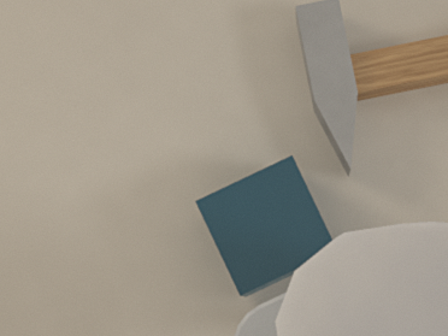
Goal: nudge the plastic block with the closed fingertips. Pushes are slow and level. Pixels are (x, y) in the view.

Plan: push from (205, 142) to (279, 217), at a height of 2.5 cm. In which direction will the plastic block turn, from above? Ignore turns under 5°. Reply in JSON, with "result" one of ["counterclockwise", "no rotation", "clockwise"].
{"result": "clockwise"}
